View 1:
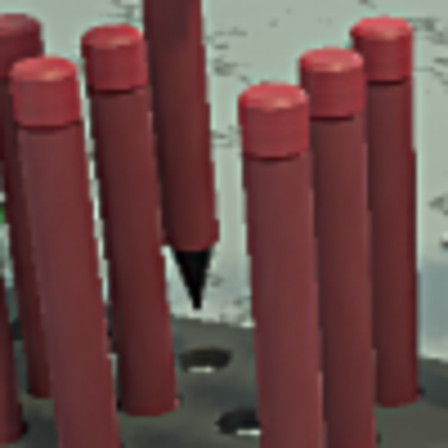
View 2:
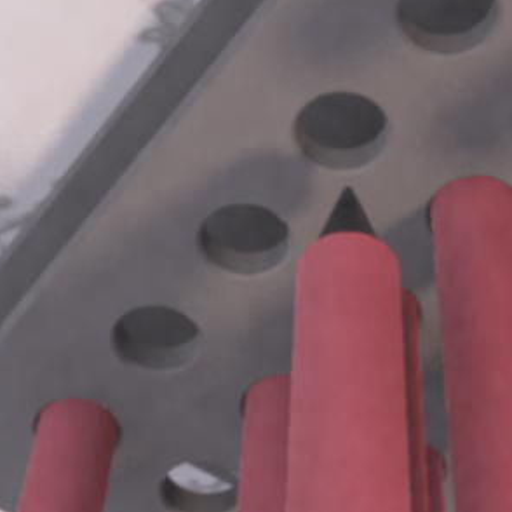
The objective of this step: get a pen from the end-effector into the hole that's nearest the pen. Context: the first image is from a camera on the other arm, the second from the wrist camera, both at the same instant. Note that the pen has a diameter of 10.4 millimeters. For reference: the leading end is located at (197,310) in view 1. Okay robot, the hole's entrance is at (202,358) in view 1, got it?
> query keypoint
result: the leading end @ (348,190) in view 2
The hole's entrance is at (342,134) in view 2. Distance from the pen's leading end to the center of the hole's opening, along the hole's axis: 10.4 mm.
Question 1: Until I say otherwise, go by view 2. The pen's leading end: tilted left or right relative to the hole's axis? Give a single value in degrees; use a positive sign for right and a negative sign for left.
0

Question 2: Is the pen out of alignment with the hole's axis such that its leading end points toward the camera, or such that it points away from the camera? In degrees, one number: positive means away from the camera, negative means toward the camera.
0

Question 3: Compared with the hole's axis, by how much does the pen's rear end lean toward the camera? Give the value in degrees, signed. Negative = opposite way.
0
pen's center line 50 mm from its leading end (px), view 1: (174,47)
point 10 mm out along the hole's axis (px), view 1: (198,310)
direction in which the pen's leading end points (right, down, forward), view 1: [0.01, 0.87, 0.49]
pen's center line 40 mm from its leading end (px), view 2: (348,465)
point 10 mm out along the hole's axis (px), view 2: (341,185)
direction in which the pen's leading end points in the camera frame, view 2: [0.00, -0.54, 0.84]
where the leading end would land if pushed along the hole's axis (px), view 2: (348,136)
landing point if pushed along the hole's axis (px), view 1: (201,360)

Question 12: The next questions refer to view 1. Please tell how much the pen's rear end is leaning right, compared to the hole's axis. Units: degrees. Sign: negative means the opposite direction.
0
